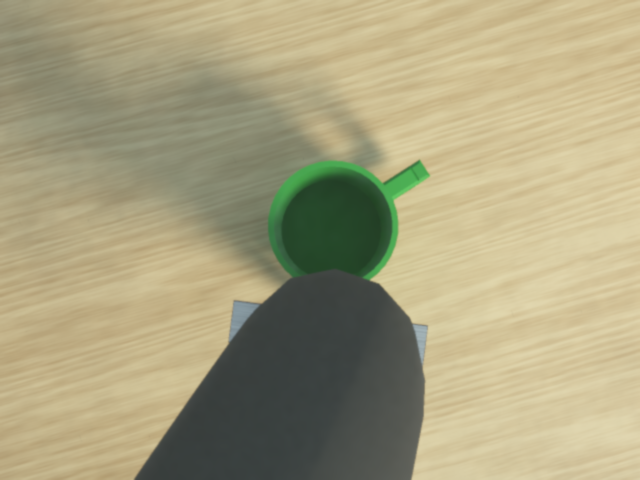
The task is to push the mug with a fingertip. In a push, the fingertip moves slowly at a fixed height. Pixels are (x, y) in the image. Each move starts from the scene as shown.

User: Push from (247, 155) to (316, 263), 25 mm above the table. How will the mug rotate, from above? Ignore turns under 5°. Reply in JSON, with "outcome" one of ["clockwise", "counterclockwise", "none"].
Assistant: {"outcome": "counterclockwise"}

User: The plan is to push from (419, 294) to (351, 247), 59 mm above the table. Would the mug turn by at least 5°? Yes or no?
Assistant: Yes

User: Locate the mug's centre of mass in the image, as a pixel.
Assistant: (339, 223)

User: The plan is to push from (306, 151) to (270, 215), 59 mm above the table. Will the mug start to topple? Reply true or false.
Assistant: false

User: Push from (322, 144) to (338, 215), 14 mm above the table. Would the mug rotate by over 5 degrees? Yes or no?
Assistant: No

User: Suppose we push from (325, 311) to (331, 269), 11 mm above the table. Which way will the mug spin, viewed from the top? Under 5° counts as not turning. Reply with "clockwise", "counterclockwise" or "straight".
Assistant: straight

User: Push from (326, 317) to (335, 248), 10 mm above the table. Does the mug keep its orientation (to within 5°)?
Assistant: Yes.

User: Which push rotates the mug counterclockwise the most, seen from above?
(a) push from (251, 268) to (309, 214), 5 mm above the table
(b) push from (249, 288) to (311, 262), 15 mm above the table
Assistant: (b)

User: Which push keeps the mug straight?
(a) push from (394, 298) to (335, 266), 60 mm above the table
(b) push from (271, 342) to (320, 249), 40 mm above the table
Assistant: (b)
